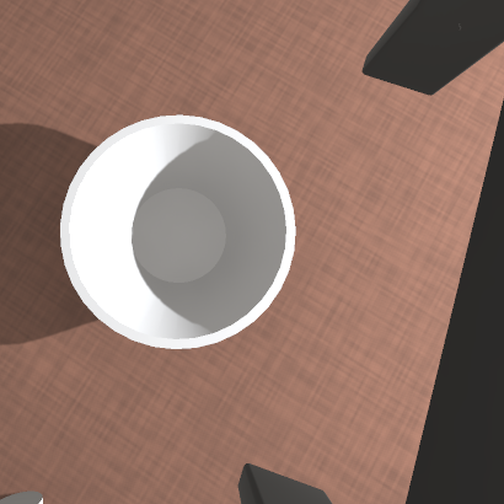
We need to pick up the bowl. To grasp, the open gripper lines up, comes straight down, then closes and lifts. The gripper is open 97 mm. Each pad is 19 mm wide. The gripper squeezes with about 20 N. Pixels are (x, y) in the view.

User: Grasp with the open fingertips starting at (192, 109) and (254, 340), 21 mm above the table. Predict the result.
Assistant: It's held firmly, and lifts cleanly.
